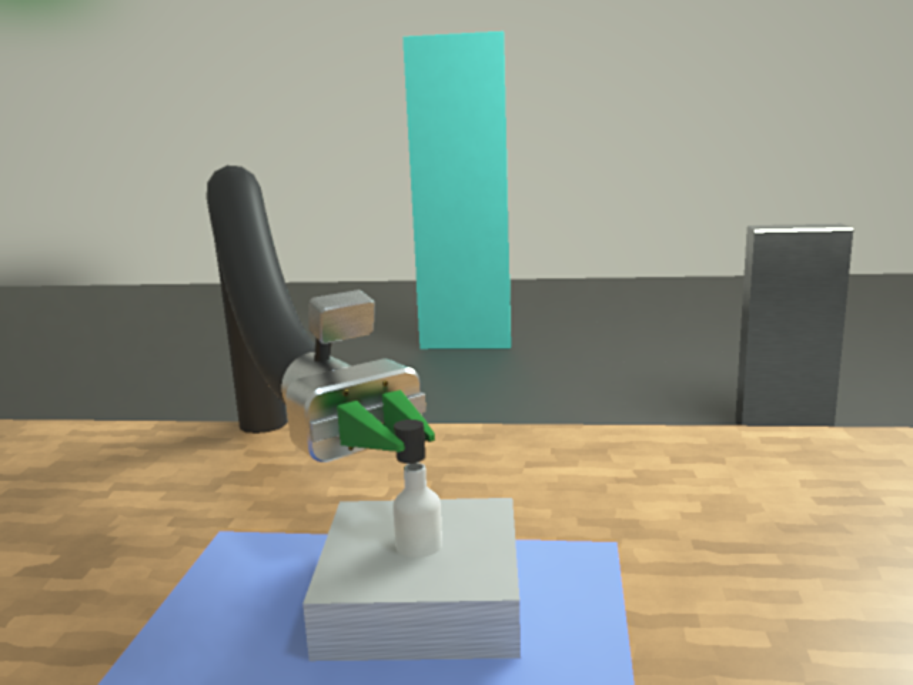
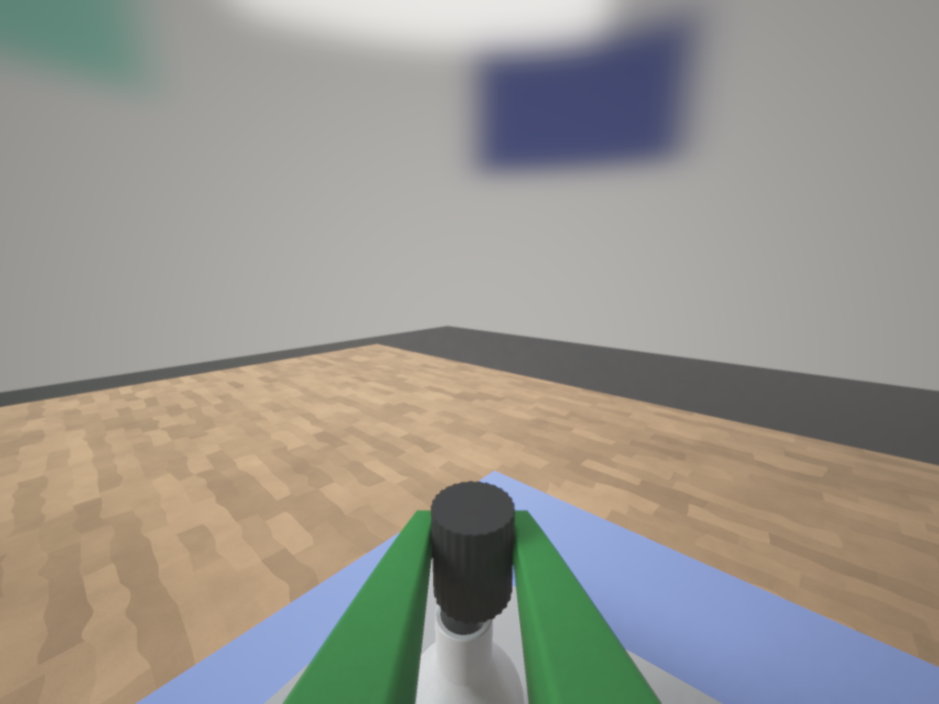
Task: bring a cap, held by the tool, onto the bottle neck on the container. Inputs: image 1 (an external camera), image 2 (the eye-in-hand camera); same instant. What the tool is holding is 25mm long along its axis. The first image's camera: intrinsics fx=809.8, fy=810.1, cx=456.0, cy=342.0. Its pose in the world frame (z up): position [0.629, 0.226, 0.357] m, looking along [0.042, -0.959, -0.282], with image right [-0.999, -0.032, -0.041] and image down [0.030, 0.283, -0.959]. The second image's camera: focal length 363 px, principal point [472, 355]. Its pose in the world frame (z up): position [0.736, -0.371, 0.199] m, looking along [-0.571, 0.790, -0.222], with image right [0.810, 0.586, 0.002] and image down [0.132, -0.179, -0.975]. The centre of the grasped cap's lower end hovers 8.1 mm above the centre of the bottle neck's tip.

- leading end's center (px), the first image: [411, 457]
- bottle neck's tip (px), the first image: [414, 467]
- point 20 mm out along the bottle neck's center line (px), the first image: [412, 441]
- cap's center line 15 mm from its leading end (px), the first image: [409, 438]
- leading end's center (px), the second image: [472, 586]
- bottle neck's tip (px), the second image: [464, 612]
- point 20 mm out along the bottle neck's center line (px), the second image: [463, 549]
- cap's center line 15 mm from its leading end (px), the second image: [472, 539]
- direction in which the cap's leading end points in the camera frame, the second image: [0.00, 0.97, 0.24]
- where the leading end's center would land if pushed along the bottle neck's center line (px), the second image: [472, 610]
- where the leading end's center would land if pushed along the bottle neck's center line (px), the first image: [411, 468]
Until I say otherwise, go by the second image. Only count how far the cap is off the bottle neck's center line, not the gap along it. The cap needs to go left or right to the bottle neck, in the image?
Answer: Left
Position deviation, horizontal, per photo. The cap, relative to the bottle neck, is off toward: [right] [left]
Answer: Right
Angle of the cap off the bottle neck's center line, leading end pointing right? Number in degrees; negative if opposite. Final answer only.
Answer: 0
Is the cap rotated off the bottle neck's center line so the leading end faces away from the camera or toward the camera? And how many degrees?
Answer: 1 degree away
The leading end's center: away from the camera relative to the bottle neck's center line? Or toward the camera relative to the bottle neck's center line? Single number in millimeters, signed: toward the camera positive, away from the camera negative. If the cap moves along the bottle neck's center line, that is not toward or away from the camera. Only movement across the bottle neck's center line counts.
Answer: -0.4
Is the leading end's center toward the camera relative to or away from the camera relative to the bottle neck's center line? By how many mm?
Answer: 0.4 mm away
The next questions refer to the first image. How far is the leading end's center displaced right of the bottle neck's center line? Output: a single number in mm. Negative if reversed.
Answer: -1.9
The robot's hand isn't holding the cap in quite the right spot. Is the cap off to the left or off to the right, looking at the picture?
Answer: It's off to the left.
